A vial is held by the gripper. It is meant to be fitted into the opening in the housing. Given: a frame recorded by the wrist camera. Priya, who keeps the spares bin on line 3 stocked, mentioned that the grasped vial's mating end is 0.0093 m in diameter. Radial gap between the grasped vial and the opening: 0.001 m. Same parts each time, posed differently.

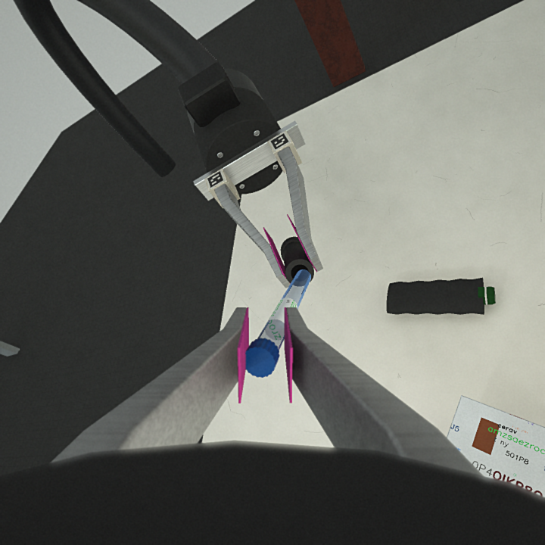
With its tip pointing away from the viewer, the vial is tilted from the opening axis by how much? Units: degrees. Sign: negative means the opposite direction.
6
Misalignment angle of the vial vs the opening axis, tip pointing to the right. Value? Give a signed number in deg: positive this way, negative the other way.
13
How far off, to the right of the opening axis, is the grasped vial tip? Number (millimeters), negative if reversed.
2

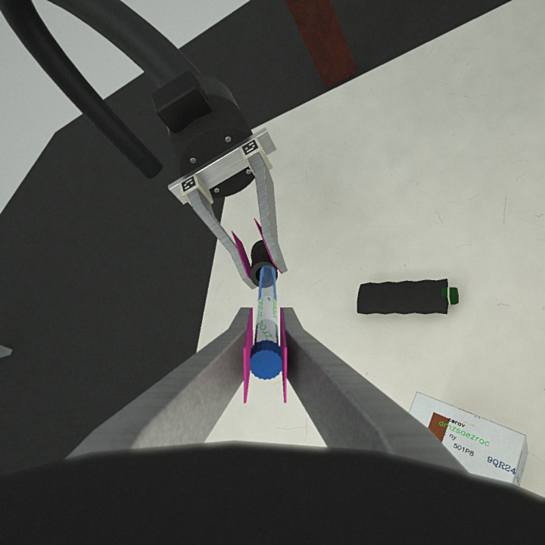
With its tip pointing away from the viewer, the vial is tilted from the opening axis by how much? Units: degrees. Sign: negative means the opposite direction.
1
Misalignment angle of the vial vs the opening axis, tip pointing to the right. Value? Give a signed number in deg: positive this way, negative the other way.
1
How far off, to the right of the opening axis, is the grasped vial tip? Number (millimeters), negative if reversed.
2

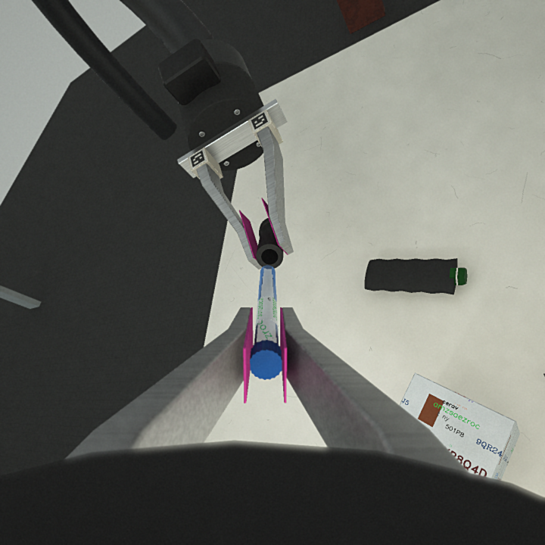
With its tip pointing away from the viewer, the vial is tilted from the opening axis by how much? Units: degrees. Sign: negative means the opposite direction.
8
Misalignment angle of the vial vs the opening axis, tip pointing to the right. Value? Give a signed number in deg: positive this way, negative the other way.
-2
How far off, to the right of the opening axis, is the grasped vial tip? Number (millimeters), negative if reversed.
0

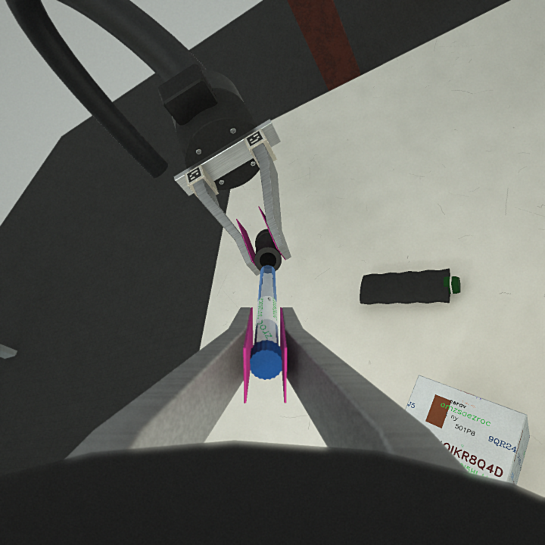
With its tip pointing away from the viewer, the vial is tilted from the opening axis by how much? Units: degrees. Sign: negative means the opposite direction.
0
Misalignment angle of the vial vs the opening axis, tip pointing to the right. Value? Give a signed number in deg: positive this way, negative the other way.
0
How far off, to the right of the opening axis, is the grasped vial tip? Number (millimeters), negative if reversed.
0

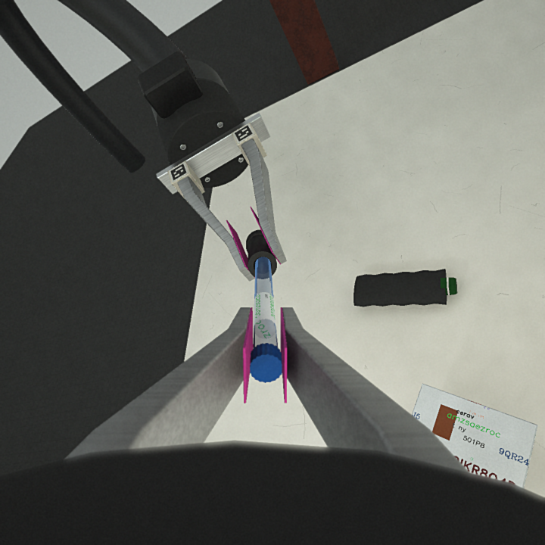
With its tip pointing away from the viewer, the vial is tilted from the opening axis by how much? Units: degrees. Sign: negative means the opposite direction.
-3
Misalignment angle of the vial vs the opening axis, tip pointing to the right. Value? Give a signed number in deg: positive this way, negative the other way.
2
